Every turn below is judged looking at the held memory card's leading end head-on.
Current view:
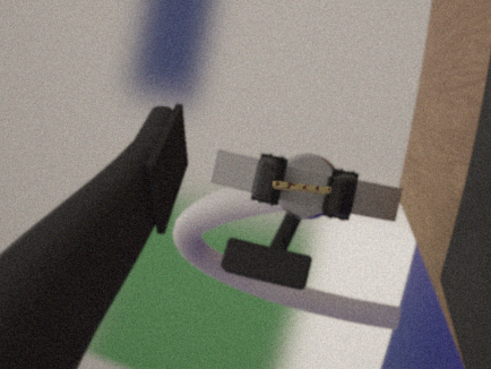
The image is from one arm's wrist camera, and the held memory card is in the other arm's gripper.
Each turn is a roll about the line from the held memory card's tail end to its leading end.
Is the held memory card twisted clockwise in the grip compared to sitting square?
No

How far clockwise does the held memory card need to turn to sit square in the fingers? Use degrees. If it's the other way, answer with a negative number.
6
